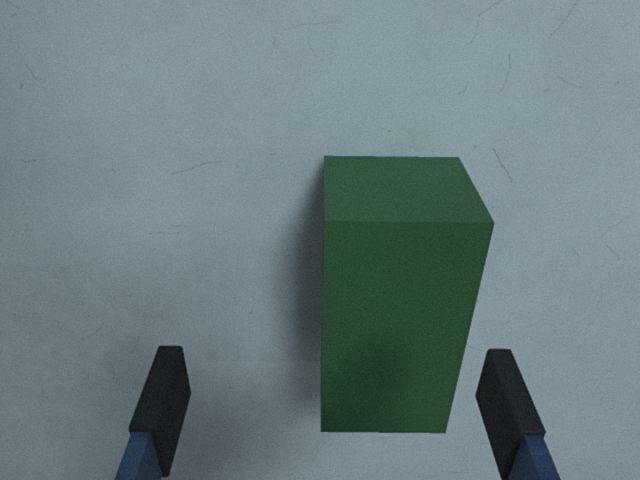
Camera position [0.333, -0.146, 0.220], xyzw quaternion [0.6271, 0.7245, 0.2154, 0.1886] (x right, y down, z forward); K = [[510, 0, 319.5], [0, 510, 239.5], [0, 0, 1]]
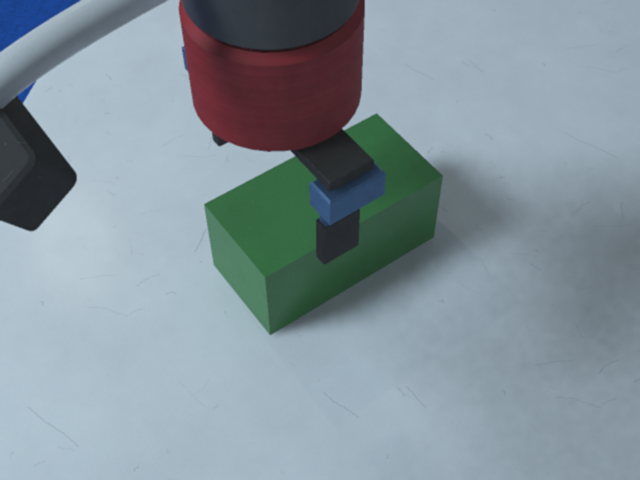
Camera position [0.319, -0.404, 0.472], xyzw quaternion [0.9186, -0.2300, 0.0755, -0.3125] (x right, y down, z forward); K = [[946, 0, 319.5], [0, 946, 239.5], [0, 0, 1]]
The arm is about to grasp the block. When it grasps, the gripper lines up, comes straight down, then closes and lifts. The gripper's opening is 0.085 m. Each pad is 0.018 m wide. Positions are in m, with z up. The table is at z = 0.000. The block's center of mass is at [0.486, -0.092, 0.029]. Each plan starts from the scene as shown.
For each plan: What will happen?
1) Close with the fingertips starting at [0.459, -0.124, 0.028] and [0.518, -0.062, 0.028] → A finger hits the block on the way in.
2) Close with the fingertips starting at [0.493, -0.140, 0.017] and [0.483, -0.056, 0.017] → It's held firmly, and lifts cleanly.
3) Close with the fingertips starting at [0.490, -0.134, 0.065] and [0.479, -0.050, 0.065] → The fingers miss it, and close on air.
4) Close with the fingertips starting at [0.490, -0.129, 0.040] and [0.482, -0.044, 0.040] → It's held firmly, and lifts cleanly.
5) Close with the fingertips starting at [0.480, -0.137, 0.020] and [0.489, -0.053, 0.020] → It's held firmly, and lifts cleanly.
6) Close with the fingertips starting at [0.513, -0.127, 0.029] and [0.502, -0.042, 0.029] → It's held firmly, and lifts cleanly.
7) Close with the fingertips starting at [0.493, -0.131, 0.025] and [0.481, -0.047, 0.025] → It's held firmly, and lifts cleanly.
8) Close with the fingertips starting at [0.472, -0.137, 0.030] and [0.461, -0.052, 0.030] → It's held firmly, and lifts cleanly.
